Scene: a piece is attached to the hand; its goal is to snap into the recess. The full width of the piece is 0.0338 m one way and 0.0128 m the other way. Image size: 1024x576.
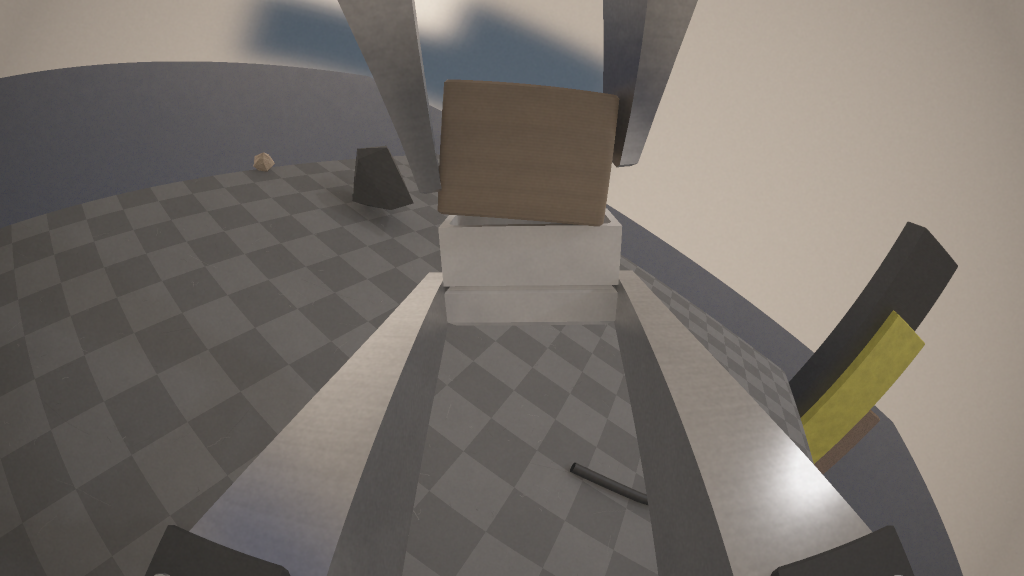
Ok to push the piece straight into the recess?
No. Swing the piece's back end 6° left, pivoting on its leading end. Twist it 3° clockwise, as seen from its back end. Move the piece 2.1 mm right and 5.2 mm to the far side. Then guide it straight in.
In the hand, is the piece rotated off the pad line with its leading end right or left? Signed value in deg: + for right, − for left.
-11
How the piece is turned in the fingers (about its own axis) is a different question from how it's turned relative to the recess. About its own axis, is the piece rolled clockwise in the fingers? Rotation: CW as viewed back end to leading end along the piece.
Yes
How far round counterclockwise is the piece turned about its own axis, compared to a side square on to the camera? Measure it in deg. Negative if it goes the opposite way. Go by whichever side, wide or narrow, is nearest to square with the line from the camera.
+3
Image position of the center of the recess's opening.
x=530, y=216
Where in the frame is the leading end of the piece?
x=520, y=213
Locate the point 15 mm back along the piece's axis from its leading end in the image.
x=526, y=142
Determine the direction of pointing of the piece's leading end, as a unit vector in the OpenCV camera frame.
[-0.08, 0.92, 0.39]
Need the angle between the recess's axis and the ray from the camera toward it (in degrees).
77°
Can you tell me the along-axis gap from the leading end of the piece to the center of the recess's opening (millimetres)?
1.9 mm
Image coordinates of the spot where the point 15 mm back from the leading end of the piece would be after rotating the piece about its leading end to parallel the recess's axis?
x=518, y=142
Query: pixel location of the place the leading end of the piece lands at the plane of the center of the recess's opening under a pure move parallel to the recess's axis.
x=520, y=222
